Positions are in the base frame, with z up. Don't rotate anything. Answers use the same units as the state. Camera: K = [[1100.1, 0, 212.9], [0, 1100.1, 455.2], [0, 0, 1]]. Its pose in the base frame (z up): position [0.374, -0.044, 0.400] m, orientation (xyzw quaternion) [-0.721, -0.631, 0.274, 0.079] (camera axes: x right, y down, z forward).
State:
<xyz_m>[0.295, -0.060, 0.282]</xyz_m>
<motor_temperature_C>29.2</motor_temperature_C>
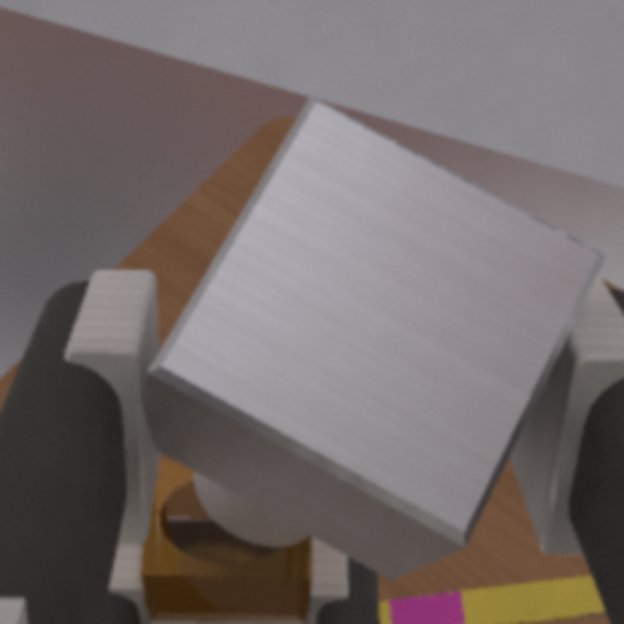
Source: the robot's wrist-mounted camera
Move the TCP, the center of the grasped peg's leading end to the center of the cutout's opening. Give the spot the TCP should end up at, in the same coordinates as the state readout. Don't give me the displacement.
[0.294, -0.068, 0.273]
